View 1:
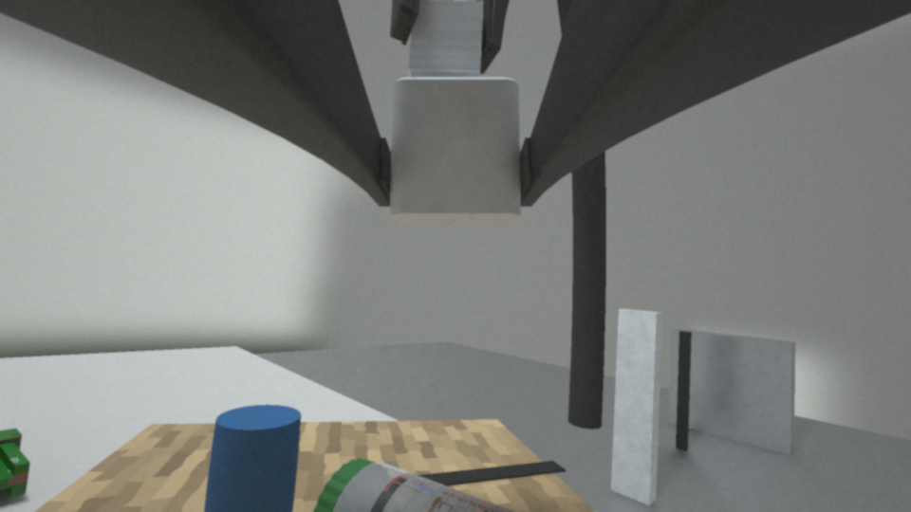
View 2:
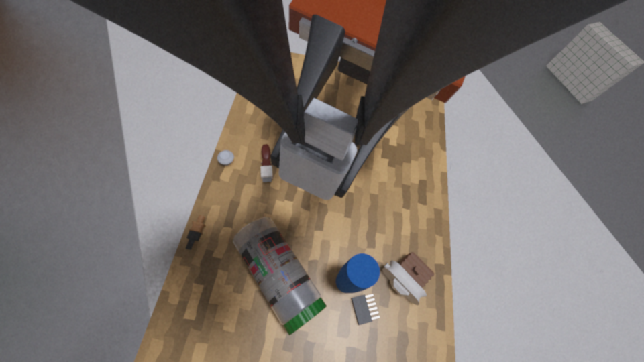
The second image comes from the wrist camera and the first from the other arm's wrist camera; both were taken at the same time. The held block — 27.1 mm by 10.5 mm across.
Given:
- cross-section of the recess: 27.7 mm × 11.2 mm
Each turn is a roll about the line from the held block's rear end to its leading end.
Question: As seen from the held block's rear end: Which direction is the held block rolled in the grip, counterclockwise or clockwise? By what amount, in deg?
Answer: clockwise, 25°
